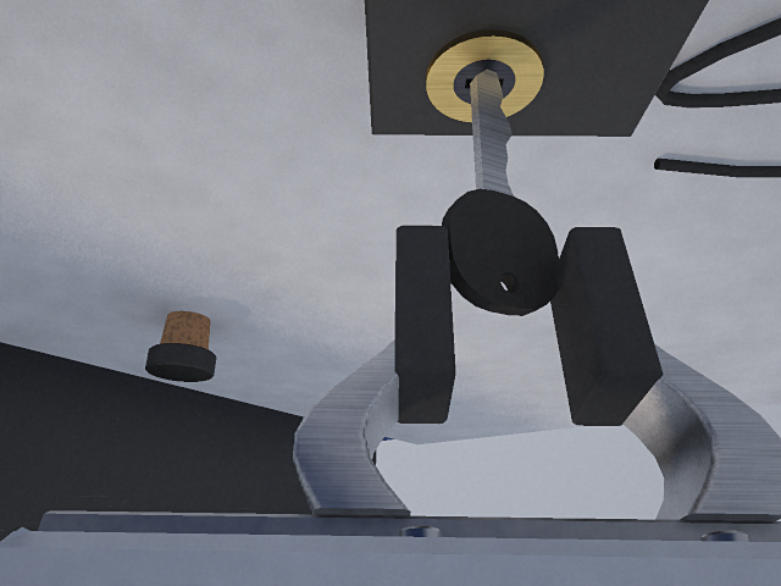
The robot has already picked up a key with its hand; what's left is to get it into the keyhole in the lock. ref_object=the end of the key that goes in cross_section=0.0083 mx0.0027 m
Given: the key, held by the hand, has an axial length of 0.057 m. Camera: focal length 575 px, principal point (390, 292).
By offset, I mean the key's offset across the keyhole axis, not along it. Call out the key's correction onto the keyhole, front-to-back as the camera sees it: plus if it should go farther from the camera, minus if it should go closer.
+4 mm
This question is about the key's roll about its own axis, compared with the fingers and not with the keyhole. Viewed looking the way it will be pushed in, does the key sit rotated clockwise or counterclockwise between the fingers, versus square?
clockwise
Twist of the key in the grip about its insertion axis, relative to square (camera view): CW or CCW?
CW
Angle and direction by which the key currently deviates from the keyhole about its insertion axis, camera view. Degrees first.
24° clockwise
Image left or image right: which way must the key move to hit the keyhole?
Image left
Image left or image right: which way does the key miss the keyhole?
Image right
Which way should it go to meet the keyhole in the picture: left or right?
Left
